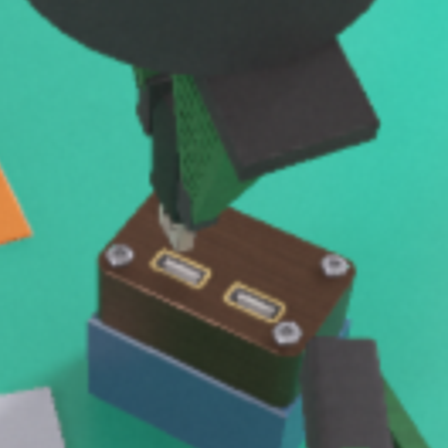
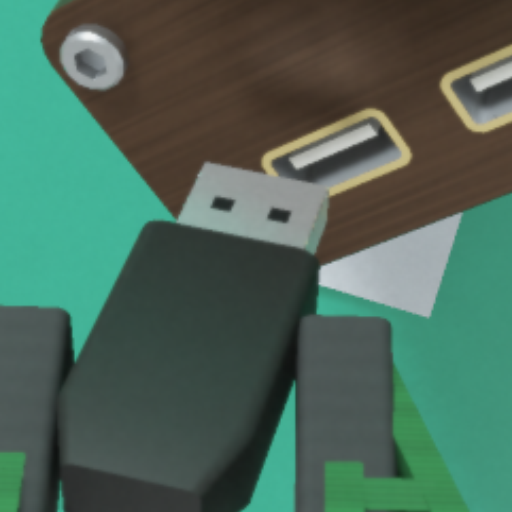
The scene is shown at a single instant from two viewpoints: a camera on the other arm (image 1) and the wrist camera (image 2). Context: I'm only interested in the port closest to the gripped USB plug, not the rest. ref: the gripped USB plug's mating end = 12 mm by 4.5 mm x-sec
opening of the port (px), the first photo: (180, 268)
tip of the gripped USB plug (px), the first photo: (176, 234)
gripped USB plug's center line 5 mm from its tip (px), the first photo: (177, 219)
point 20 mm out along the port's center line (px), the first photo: (184, 211)
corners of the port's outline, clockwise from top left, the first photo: (163, 251), (208, 272), (197, 286), (153, 265)
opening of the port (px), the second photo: (335, 158)
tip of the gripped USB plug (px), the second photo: (266, 191)
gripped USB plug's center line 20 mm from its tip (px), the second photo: (206, 331)
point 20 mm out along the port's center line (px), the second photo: (283, 291)
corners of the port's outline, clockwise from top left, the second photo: (267, 161), (375, 114), (405, 156), (297, 201)
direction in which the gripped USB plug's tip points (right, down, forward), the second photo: [0.25, -0.67, 0.70]
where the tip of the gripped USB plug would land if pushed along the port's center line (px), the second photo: (285, 146)
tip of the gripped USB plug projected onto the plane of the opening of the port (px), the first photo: (174, 254)
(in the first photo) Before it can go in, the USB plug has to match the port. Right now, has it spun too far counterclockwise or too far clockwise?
clockwise
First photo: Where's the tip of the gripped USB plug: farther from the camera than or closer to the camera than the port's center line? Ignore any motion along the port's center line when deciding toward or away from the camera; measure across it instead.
farther
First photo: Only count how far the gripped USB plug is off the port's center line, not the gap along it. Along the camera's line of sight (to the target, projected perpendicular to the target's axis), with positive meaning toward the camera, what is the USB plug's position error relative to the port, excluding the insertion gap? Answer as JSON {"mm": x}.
{"mm": -4.6}
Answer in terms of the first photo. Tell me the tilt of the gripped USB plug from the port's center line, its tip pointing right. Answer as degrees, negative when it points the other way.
0
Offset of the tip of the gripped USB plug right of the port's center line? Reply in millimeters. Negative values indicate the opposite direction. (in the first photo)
-1.8
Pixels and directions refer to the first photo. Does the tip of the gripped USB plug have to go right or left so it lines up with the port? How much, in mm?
1.8 mm right
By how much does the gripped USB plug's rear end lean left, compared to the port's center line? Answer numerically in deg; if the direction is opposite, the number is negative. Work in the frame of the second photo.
0
